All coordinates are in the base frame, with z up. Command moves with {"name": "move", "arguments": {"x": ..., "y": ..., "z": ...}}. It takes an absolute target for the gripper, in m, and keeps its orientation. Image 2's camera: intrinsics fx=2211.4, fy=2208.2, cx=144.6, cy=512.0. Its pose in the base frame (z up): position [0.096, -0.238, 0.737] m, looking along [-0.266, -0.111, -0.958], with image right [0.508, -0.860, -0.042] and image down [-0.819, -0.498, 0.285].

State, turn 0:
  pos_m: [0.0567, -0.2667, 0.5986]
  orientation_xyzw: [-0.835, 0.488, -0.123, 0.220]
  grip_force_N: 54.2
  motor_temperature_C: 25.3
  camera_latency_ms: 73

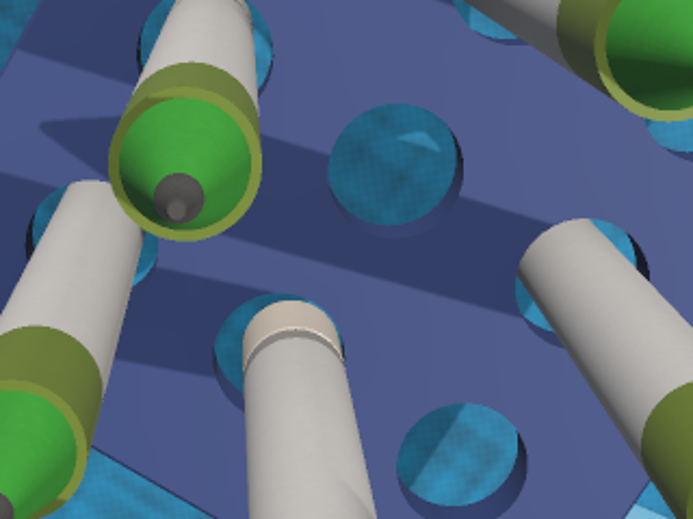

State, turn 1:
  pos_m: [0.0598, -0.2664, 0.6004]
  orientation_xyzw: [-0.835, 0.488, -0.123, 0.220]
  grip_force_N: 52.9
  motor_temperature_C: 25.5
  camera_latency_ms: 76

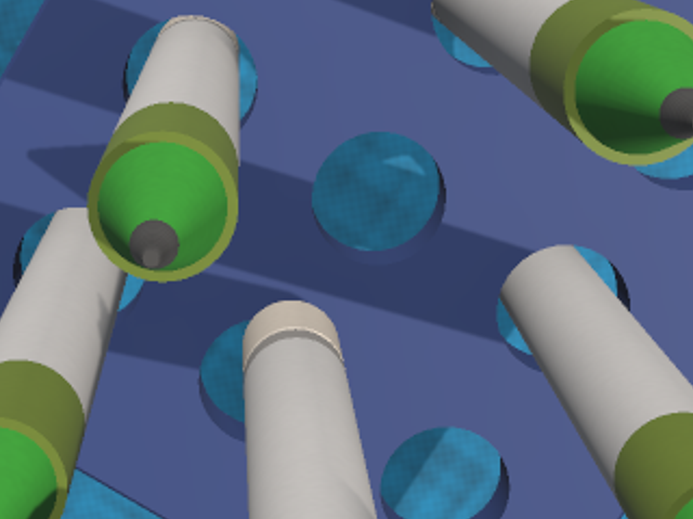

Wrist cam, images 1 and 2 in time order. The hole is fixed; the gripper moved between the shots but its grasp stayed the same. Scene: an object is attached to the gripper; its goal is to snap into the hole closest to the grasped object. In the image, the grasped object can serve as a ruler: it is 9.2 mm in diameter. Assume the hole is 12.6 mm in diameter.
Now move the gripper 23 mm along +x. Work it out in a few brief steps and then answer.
Now at [0.0598, -0.2664, 0.6004]
Move by [0.0230, 0.0000, 0.0000]
x: 0.0598 + 0.0230 = 0.0828
y: -0.2664 + 0.0000 = -0.2664
z: 0.6004 + 0.0000 = 0.6004
Answer: {"name": "move", "arguments": {"x": 0.0828, "y": -0.2664, "z": 0.6004}}
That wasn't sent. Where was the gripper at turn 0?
[0.0567, -0.2667, 0.5986]
